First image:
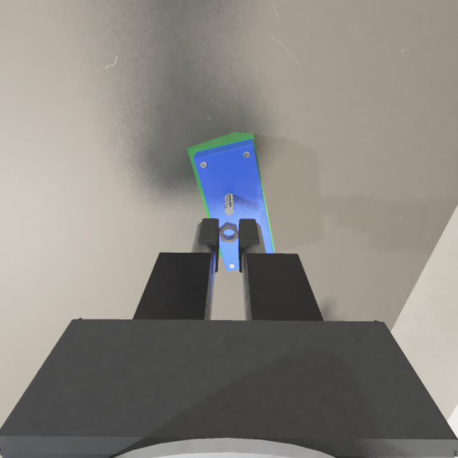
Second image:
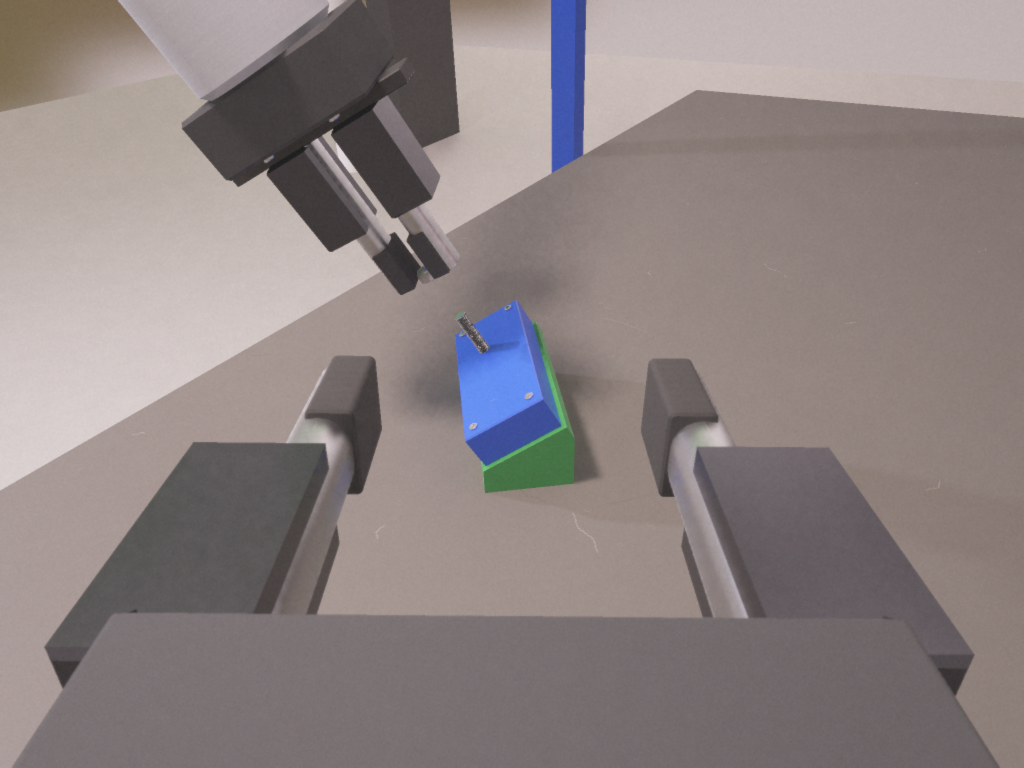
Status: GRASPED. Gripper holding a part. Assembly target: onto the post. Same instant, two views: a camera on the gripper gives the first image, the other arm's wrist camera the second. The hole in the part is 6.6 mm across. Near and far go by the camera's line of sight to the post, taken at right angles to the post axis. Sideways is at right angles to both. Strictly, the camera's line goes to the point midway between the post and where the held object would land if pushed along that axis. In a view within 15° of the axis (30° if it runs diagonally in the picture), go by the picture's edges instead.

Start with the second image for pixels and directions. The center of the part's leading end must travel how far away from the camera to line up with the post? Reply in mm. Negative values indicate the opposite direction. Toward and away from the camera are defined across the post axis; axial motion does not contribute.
0
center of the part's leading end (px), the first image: (229, 230)
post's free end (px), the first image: (229, 211)
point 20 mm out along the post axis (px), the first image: (228, 226)
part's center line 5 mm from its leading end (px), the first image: (228, 234)
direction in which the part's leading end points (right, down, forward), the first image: [0.00, -0.48, 0.88]
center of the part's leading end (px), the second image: (431, 276)
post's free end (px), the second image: (459, 315)
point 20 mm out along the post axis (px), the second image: (436, 284)
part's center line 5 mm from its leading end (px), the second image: (425, 268)
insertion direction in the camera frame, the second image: [0.50, 0.68, 0.53]
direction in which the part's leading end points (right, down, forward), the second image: [0.50, 0.68, 0.53]
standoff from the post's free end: 25 mm
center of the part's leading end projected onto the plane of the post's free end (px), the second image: (459, 315)
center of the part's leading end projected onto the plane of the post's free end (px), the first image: (229, 211)
